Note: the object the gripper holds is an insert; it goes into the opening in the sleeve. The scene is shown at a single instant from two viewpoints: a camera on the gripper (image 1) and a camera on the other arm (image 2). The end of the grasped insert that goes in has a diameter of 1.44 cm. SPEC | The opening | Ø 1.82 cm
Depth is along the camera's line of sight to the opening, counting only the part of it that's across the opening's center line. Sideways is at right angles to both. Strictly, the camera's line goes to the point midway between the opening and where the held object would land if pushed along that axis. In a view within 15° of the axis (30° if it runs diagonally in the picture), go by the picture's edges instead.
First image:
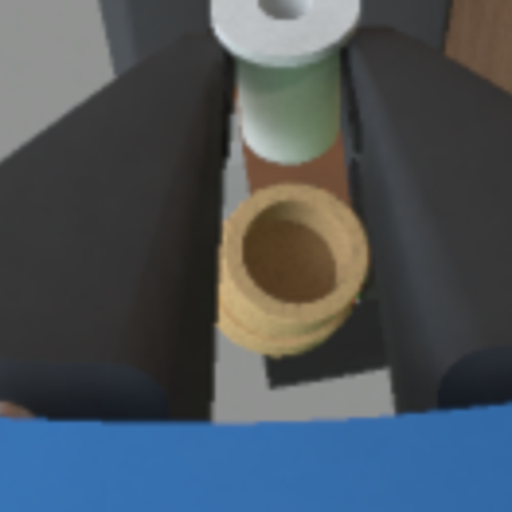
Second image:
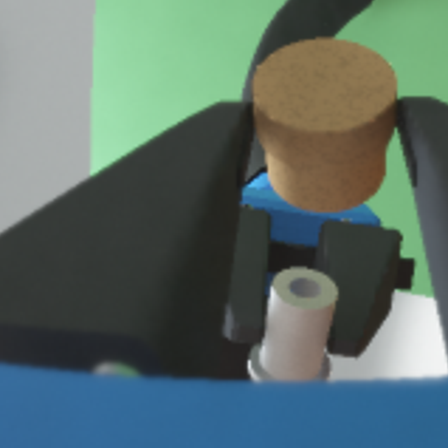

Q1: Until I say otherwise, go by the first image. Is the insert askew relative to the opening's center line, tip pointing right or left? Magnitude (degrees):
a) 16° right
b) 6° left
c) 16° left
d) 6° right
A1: a
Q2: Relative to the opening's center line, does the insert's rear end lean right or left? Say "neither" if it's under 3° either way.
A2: left
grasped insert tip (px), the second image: (305, 288)
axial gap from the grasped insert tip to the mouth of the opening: 25.8 mm
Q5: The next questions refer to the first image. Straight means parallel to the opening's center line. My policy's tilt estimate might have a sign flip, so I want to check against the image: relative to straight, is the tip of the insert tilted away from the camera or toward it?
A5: The tip is tilted toward the camera.
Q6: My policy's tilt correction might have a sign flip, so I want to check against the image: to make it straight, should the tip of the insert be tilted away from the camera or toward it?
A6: The tip should be tilted away from the camera.
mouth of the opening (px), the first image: (296, 251)
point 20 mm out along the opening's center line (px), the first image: (318, 216)
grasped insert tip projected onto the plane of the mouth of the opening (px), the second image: (299, 214)
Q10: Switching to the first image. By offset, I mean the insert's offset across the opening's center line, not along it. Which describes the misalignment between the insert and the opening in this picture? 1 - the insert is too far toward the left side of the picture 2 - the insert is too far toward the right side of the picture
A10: 1
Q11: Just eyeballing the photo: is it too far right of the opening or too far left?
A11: It's too far left.
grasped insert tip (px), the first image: (290, 124)
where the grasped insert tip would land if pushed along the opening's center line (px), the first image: (266, 179)
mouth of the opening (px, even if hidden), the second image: (326, 169)
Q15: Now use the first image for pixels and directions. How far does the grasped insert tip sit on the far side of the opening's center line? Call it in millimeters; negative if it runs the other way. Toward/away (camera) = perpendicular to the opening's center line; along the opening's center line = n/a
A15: 8.9
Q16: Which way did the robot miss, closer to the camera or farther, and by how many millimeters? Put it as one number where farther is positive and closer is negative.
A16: +8.9 mm
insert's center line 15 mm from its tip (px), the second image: (295, 336)
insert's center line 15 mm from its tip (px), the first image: (287, 55)
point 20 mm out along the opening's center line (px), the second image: (328, 229)
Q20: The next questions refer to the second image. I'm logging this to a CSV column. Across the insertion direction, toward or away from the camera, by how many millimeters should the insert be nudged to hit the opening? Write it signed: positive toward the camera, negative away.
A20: -12.0
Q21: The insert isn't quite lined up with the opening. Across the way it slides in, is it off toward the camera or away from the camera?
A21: toward
